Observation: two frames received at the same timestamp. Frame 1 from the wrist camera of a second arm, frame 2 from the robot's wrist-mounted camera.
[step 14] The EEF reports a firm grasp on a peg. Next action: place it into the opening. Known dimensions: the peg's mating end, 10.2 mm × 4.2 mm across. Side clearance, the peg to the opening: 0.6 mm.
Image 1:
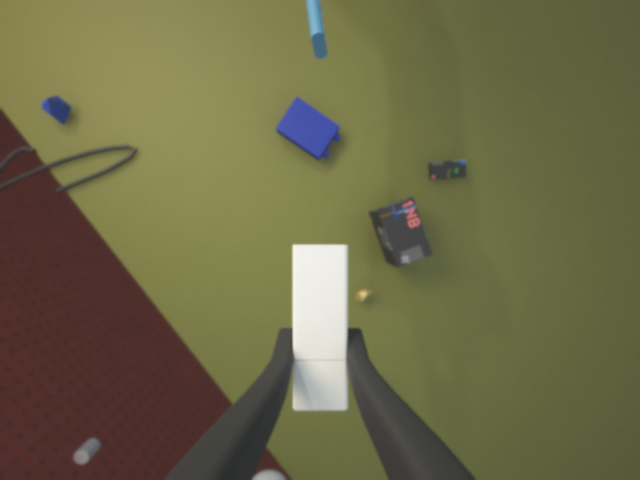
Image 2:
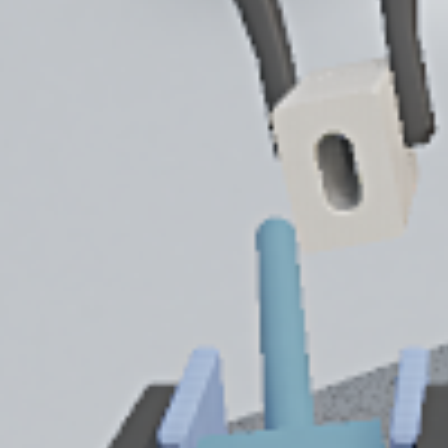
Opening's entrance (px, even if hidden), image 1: [320, 245]
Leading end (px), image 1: [319, 46]
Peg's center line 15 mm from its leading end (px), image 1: [314, 9]
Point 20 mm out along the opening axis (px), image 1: [320, 183]
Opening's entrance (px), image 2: [338, 173]
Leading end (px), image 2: [278, 261]
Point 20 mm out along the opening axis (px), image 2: [324, 200]
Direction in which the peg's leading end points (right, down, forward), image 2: [-0.15, -0.49, 0.86]
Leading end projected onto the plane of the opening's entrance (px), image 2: [336, 159]
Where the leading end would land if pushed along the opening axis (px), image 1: [319, 245]
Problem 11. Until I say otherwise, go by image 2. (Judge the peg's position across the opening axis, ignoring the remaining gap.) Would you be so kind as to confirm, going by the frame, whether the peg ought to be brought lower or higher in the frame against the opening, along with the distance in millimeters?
Lower, 2.1 mm
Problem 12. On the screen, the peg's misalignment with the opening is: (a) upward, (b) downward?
(a) upward
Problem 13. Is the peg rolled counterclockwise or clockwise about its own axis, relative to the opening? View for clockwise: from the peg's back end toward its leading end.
Clockwise
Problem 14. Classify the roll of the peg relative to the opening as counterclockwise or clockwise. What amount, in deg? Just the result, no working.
Clockwise, 8 degrees
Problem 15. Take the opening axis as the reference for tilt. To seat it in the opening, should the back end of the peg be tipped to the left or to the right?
left
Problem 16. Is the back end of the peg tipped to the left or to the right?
right
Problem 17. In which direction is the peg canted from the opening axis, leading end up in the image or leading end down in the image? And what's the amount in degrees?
Up, 10 degrees
